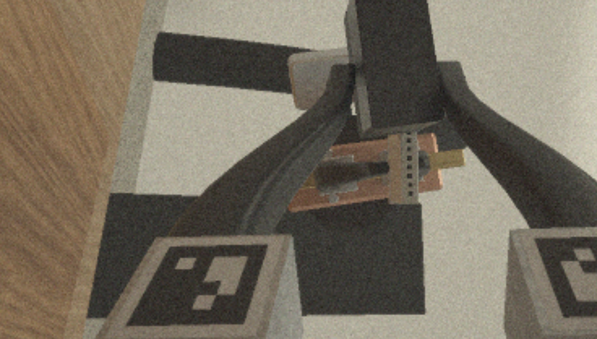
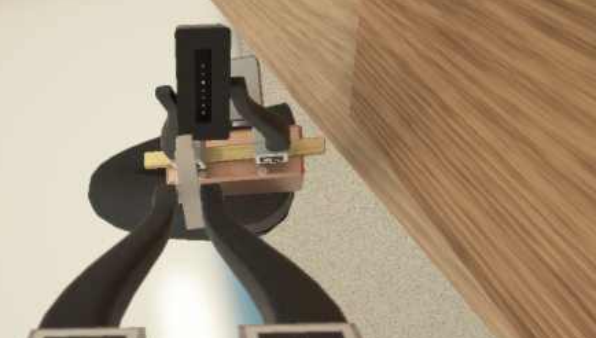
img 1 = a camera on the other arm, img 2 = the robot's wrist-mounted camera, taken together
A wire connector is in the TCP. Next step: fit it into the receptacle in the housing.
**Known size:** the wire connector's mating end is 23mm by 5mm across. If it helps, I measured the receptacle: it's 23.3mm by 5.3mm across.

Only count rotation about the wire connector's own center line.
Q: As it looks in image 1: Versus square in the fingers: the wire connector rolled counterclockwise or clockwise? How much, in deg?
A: Clockwise, 7 deg

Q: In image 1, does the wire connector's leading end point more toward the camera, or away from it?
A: Toward

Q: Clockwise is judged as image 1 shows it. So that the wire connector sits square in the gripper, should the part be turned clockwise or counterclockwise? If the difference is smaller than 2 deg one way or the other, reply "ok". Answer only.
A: Counterclockwise

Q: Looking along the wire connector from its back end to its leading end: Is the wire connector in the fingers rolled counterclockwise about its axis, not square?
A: Yes

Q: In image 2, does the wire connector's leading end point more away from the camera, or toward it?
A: Away
